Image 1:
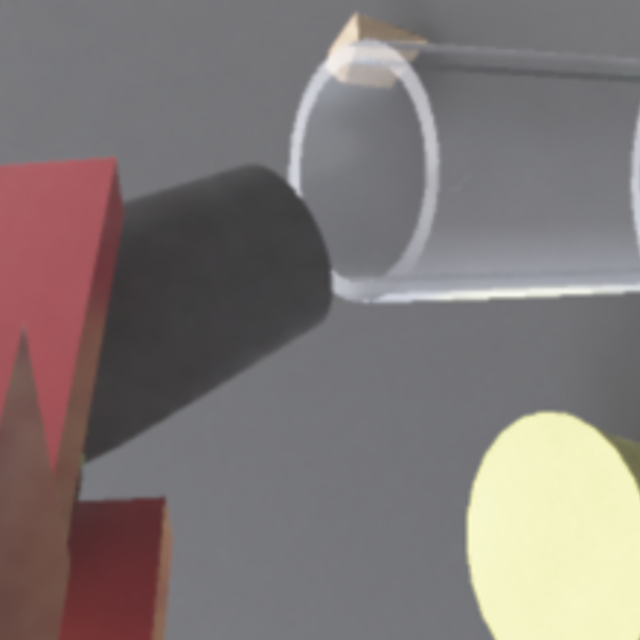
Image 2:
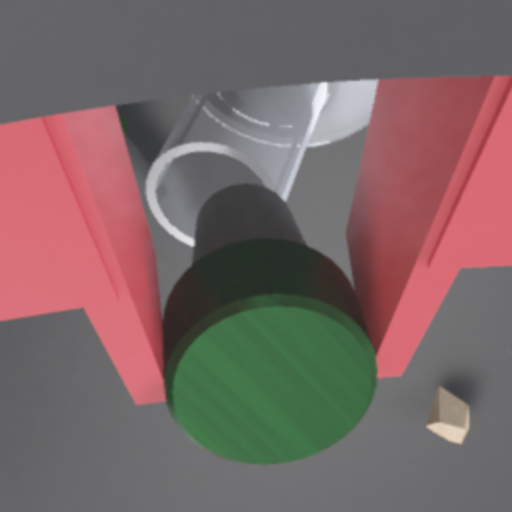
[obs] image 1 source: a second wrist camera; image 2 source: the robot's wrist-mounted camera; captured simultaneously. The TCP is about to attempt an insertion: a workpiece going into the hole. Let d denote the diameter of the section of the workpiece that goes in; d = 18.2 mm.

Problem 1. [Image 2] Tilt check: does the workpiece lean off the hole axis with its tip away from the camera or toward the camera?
Away

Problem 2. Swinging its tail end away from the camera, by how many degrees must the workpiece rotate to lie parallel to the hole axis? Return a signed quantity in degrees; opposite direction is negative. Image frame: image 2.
16

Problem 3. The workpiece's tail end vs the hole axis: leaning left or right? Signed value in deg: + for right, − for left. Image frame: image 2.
14

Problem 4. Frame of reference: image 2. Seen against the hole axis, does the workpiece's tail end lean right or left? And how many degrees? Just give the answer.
Right, 14 degrees

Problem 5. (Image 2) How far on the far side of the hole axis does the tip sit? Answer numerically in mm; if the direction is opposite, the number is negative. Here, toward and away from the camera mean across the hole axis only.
-3

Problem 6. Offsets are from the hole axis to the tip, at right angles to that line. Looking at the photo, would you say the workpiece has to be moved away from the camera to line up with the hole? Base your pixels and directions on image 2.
Yes

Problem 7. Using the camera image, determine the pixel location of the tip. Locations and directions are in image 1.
x=276, y=247

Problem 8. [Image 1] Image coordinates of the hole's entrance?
x=359, y=170

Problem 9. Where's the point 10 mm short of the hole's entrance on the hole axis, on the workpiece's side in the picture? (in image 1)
x=256, y=168

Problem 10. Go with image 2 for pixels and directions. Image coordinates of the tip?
x=244, y=226

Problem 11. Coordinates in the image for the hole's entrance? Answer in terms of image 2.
x=212, y=199

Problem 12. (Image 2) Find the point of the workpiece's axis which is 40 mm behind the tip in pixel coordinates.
x=271, y=380

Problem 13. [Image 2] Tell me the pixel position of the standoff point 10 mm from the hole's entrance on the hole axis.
x=195, y=236

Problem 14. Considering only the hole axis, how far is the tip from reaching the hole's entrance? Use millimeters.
7 mm

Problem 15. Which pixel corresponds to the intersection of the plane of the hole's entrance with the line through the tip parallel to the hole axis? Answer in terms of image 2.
x=254, y=201

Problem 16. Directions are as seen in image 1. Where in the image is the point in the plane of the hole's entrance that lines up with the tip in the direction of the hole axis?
x=343, y=246

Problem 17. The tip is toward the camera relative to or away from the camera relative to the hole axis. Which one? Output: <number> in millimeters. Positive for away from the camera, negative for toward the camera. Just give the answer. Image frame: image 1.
2

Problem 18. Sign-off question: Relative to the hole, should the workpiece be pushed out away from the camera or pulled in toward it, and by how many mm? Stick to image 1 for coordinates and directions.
In toward the camera, 2 mm

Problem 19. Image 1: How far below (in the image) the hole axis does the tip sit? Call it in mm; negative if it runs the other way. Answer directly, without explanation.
6

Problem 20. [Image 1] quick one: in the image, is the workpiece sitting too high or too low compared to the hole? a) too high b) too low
b
